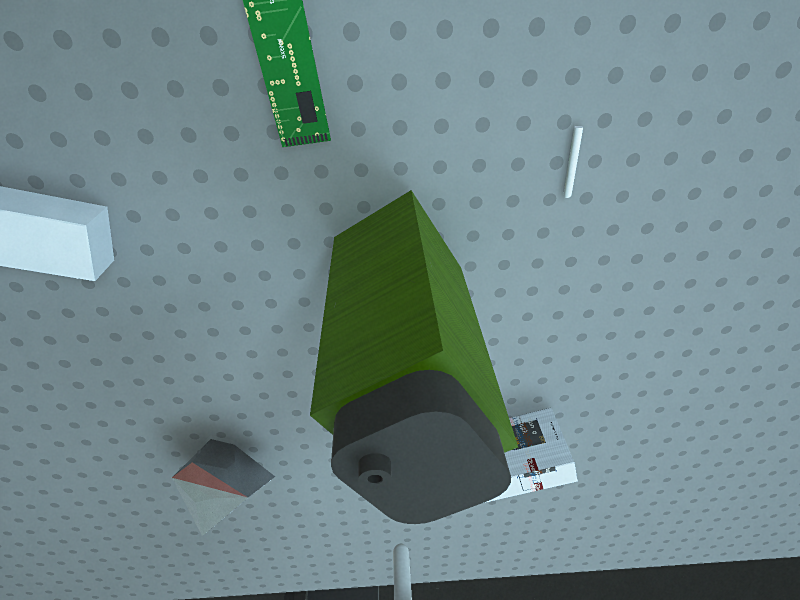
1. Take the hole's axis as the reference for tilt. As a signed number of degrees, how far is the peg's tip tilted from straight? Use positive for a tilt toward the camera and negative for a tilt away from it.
-13.3°
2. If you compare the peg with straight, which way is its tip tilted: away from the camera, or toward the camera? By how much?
Away from the camera, 13.3 degrees
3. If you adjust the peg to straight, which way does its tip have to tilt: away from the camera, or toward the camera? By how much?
Toward the camera, 13.3 degrees
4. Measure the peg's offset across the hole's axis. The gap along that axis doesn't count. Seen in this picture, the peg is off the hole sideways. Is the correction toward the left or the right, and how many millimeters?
Toward the left, 6.7 mm
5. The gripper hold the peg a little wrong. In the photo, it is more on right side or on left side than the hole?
Right side
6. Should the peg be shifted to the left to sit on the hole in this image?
Yes
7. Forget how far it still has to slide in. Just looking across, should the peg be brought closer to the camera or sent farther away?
closer
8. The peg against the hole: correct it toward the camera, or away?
toward the camera
